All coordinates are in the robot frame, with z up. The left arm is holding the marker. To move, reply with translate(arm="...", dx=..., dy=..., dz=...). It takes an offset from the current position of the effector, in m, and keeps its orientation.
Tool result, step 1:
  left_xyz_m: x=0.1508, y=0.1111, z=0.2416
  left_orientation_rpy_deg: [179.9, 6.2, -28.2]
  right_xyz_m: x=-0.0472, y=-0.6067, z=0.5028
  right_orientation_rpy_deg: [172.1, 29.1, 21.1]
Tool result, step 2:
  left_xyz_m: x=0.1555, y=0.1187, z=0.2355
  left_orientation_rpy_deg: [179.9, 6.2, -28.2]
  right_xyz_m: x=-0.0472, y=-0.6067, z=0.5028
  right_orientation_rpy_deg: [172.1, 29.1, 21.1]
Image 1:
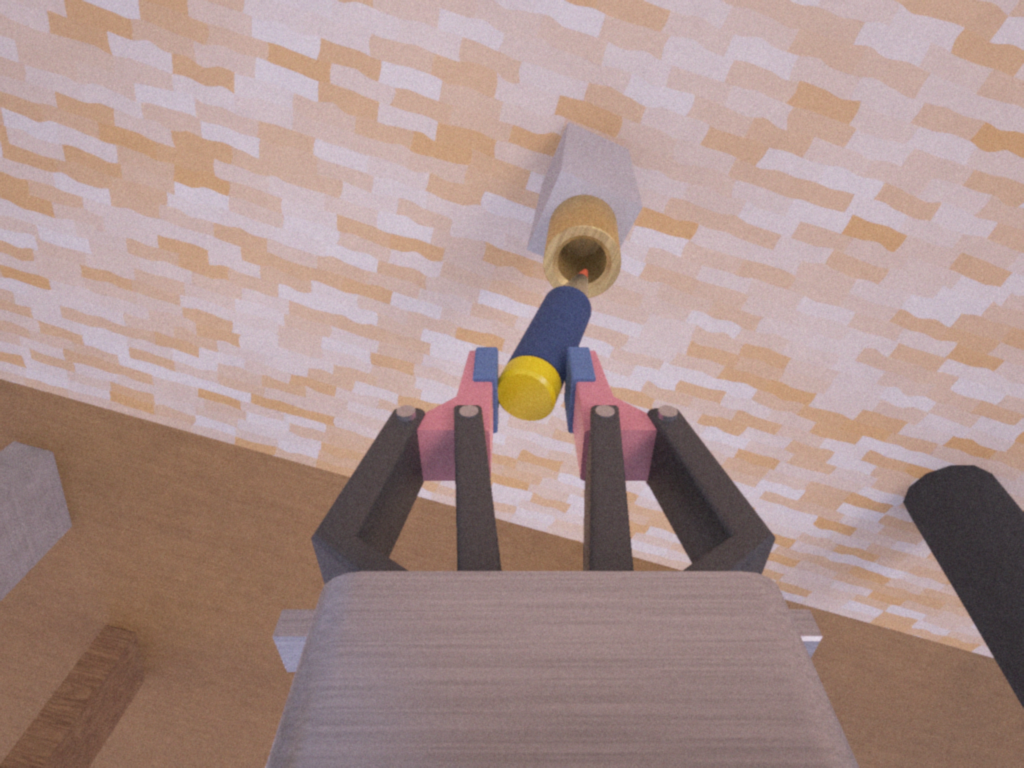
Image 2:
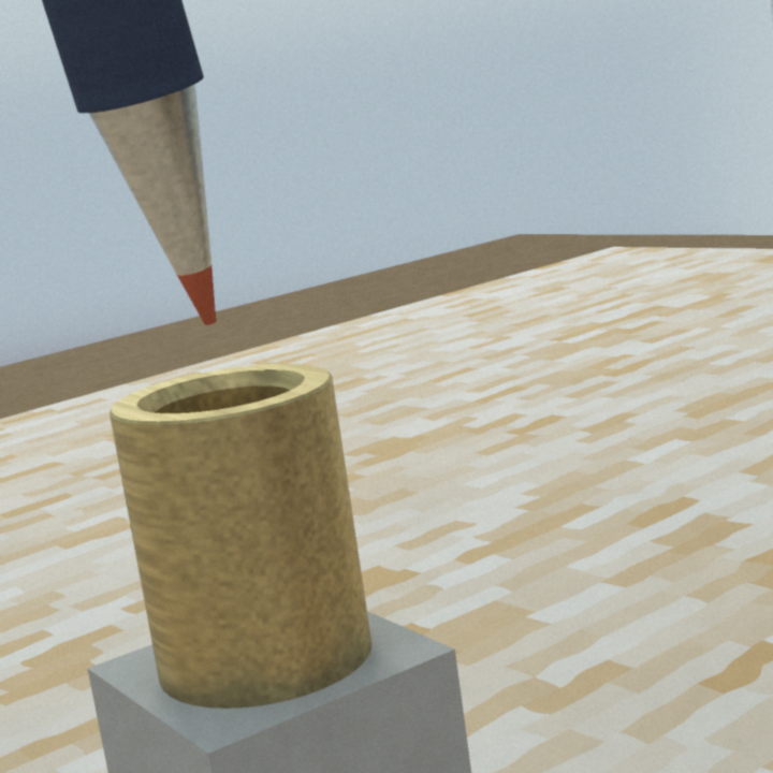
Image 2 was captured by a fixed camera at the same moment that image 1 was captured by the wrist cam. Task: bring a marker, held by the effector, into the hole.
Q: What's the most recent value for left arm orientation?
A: [179.9, 6.2, -28.2]

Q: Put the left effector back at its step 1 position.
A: translate(arm="left", dx=-0.0047, dy=-0.0076, dz=0.0061)

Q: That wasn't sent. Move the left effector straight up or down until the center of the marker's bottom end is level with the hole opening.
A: translate(arm="left", dx=0.0000, dy=0.0000, dz=-0.0096)

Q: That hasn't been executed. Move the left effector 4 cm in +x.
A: translate(arm="left", dx=0.0400, dy=0.0000, dz=0.0000)
